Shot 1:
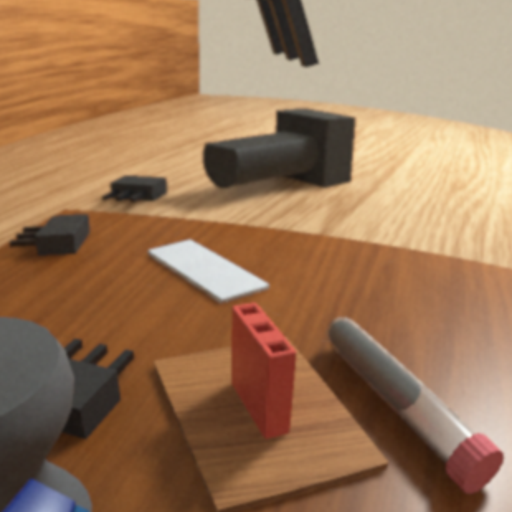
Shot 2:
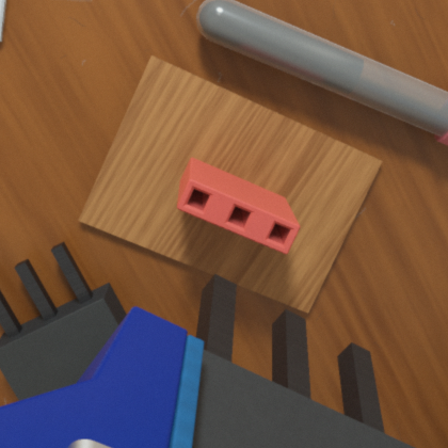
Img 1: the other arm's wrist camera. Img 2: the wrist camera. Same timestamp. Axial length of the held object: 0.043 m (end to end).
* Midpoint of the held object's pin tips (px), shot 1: (294, 58)
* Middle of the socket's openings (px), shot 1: (262, 327)
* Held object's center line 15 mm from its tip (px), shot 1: (278, 6)
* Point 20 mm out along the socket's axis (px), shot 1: (264, 268)
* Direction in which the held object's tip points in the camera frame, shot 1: [0.30, 0.68, 0.67]
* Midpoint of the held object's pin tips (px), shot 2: (288, 321)
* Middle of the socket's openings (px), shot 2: (239, 217)
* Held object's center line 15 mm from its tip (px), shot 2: (291, 405)
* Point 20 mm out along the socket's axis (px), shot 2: (244, 241)
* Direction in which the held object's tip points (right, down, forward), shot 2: [-0.01, -0.47, 0.88]
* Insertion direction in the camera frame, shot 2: [-0.12, -0.16, 0.98]
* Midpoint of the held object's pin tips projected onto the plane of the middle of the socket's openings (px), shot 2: (248, 191)
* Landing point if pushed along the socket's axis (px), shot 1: (282, 322)
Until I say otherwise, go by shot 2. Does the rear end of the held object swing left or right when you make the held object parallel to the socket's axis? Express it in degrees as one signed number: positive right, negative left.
10.0
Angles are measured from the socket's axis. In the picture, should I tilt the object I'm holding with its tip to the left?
Yes
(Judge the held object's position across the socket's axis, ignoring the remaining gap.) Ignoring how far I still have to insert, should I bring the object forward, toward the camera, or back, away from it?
I should bring it back.
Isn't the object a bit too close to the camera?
Yes
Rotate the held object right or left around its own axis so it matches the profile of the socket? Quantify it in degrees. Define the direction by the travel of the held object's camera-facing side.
Left, 7.3 degrees
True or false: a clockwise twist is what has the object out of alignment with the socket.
True
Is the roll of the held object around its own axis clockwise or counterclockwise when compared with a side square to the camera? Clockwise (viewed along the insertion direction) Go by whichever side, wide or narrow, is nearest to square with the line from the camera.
Clockwise
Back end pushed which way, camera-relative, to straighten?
Toward the camera.
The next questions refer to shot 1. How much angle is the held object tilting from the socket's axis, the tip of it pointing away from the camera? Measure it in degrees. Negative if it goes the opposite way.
10.9
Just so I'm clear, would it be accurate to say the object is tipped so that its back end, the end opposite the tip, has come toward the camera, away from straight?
Yes
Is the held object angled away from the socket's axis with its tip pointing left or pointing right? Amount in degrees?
Right, 16.6 degrees
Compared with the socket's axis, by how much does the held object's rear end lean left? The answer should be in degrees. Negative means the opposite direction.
16.6
